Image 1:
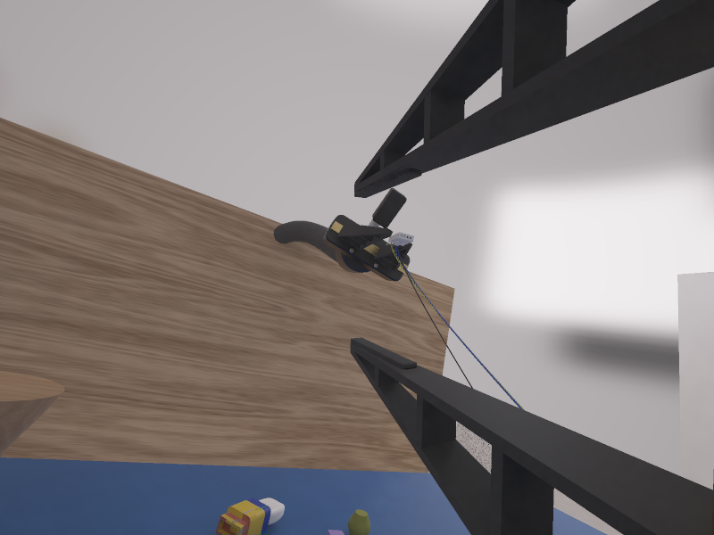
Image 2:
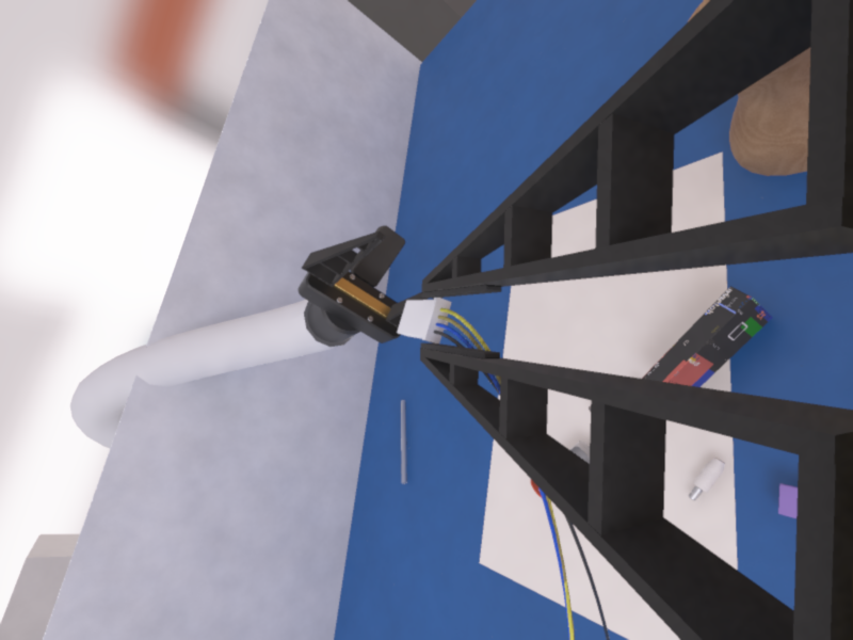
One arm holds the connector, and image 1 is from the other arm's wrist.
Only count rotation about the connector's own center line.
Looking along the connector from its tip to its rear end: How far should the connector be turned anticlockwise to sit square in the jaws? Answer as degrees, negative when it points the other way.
-16
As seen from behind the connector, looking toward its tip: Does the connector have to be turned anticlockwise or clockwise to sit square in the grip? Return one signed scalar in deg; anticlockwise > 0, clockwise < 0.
16
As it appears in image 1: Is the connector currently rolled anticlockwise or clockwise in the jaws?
Anticlockwise
